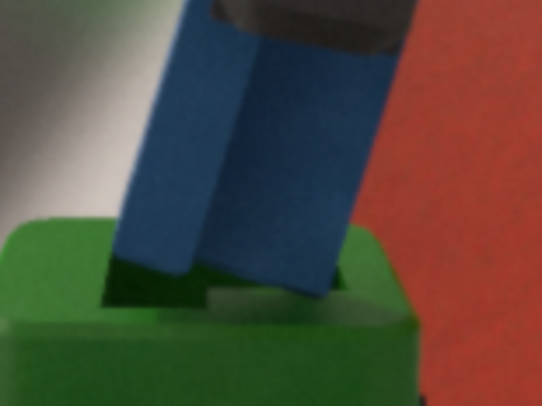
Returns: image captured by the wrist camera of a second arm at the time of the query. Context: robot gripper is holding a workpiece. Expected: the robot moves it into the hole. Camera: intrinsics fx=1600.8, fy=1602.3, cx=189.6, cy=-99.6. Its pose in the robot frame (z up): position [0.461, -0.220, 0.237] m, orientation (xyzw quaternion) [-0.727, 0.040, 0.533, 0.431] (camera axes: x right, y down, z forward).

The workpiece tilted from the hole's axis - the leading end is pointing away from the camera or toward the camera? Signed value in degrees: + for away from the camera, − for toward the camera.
-1
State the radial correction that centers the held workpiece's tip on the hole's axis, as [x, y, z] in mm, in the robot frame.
[-3.2, 3.4, -0.7]
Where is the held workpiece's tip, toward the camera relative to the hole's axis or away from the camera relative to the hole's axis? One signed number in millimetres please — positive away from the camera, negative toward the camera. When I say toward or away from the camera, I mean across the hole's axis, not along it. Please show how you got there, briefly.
Leading end at [217, 263], hole at [224, 276]
Gap along the axis ≈ 2.1 mm
Pushed straight in, it lands at [217, 294]
Its miss has a component of 18.2 px toward the camera
Scale that way ≈ 3.88 px/mm
Offset = 18.2 / 3.88 = 4.7 mm
=> -4.7
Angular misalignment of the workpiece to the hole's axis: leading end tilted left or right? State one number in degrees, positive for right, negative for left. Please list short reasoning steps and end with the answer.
Leading end at [217, 263]
10 mm back along its center line: [262, 119]
If it were straight, that would be at [220, 113]
The difference has a component of 42.5 px right
At about 15.11 px/mm, that's 42.5 / 15.11 = 2.8 mm
Its back end leans asin(2.8 / 10) = 16° that way, so its leading end points left
=> -16
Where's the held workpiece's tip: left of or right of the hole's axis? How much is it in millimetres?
0.5 mm left
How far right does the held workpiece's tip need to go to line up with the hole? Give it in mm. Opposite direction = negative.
+0.5
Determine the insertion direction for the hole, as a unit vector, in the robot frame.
[-0.54, -0.62, -0.57]
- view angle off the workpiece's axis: 78 degrees
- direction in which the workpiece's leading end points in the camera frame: [-0.30, 0.96, 0.01]
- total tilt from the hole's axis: 16 degrees
